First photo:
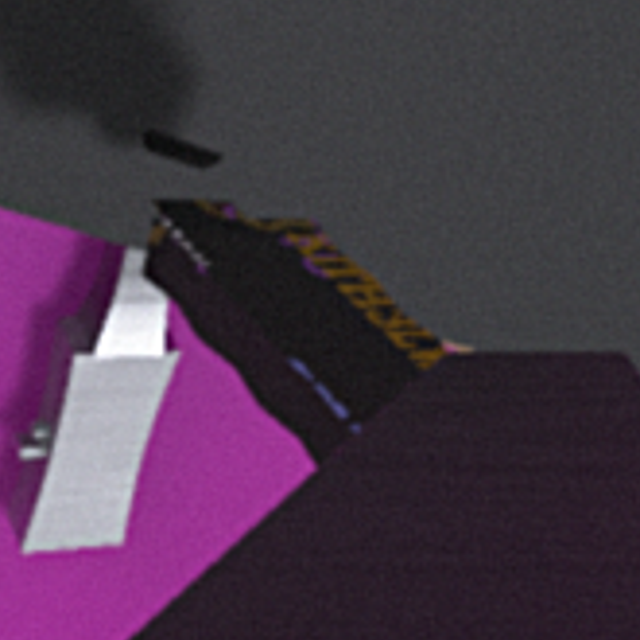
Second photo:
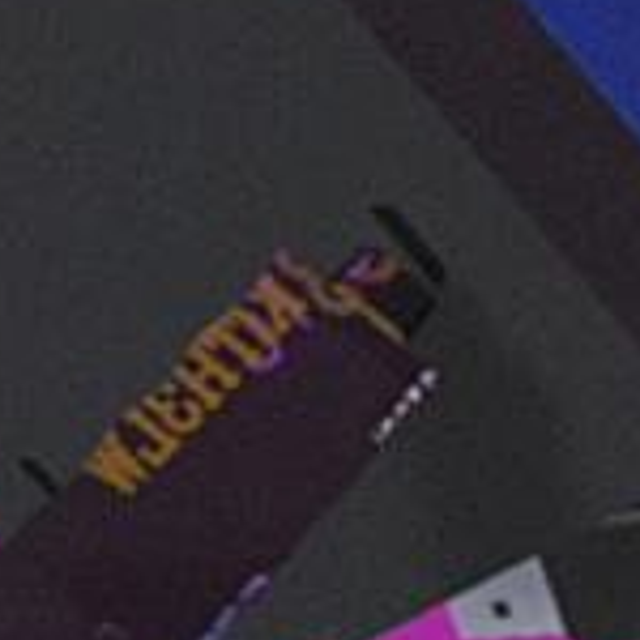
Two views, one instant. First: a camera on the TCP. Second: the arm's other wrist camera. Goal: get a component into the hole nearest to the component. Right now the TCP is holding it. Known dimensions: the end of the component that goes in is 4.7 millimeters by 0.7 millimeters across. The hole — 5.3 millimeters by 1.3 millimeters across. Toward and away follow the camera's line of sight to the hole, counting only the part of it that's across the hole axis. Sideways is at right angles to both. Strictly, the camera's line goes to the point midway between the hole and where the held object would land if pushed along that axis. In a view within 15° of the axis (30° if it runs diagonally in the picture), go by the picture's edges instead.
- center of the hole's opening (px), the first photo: x=180, y=151
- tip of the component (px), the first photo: x=188, y=205
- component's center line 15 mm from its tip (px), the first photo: x=320, y=340
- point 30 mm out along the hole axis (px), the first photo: x=419, y=493
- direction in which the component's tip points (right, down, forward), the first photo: [-0.57, -0.49, 0.66]
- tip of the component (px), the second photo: x=401, y=273
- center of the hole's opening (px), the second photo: x=411, y=243
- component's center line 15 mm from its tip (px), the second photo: x=230, y=464
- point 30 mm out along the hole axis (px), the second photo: x=101, y=614
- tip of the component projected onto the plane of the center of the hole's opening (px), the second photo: x=433, y=235
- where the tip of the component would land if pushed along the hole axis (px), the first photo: x=164, y=169
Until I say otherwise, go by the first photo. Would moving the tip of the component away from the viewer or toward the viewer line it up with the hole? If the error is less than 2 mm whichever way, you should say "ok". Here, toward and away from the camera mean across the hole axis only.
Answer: ok
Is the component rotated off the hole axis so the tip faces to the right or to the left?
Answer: left
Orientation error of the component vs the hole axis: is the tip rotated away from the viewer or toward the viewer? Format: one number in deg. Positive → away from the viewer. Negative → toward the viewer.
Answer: 3.2
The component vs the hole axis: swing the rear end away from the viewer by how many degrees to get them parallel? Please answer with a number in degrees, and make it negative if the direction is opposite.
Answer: 3.2
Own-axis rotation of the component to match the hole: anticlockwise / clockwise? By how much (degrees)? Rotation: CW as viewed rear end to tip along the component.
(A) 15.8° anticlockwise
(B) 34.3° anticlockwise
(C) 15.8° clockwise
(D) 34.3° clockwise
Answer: C
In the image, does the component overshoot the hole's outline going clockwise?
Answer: No.
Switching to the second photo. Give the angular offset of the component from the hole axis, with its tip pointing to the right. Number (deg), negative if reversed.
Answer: 1.7
